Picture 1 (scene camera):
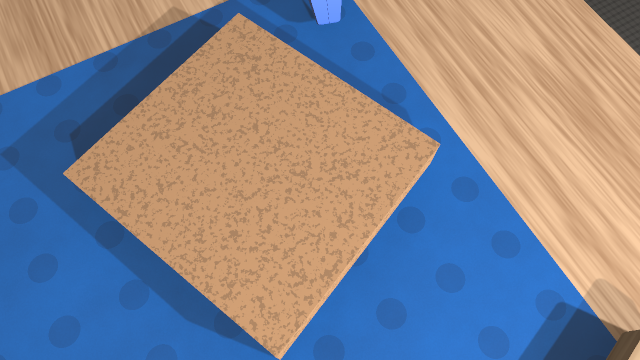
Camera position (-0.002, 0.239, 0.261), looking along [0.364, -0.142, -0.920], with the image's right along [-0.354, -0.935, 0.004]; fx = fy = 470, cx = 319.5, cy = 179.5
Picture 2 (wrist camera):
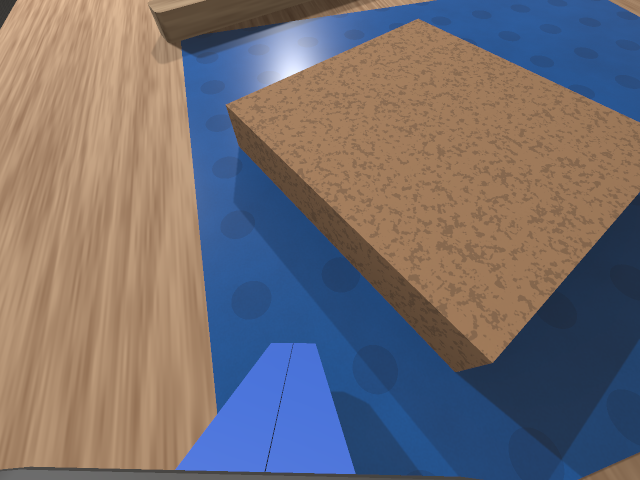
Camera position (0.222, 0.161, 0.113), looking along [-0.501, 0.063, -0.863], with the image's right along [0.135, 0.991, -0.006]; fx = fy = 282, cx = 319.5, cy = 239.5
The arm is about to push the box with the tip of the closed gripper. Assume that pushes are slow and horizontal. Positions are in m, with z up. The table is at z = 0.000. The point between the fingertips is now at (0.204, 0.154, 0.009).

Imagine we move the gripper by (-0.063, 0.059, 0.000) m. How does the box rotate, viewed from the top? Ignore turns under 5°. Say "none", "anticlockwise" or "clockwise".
none

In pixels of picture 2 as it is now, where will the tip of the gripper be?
(407, 191)
